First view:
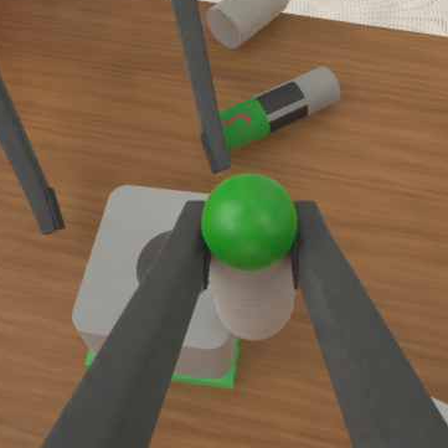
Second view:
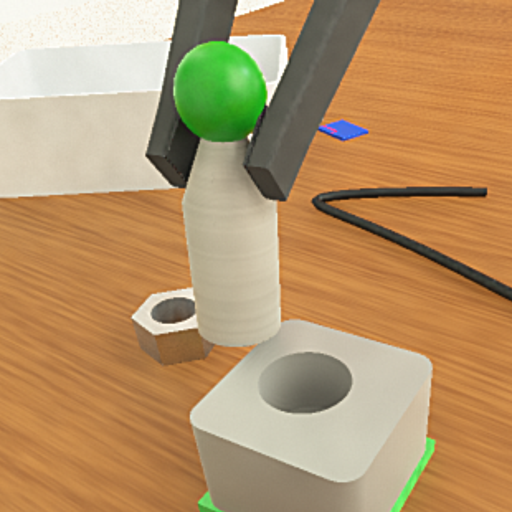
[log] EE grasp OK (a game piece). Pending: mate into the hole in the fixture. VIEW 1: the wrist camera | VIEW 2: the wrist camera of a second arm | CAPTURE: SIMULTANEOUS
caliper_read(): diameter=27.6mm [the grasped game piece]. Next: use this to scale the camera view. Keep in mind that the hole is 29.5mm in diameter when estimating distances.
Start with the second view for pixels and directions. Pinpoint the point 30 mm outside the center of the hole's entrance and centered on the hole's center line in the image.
[298, 299]

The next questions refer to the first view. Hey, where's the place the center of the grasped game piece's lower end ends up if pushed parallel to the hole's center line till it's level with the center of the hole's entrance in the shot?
[254, 304]

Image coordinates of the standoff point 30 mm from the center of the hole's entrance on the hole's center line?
[167, 228]

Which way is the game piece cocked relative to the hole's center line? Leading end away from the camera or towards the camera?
away

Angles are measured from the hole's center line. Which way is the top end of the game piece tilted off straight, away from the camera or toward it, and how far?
Toward the camera, 5.2 degrees

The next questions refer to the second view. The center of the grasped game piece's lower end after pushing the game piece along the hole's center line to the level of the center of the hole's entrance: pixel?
[241, 336]

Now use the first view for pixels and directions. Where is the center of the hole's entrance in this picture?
[175, 265]

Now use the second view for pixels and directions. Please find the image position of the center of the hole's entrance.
[304, 381]

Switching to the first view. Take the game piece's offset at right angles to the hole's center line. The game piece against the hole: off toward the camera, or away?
toward the camera

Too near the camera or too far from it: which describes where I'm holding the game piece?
Too near the camera.

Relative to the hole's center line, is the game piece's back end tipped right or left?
left

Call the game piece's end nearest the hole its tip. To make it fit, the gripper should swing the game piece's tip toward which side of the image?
Left

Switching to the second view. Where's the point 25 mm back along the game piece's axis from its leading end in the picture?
[234, 256]

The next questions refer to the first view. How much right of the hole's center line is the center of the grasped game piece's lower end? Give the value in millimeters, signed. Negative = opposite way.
27.0

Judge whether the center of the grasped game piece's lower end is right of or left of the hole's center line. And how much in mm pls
27.0 mm right

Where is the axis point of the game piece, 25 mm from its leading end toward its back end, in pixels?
[253, 277]

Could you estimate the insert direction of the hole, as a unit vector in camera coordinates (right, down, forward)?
[0.00, 0.66, 0.75]

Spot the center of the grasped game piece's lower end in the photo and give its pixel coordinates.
[254, 299]

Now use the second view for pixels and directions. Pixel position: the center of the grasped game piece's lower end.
[239, 325]
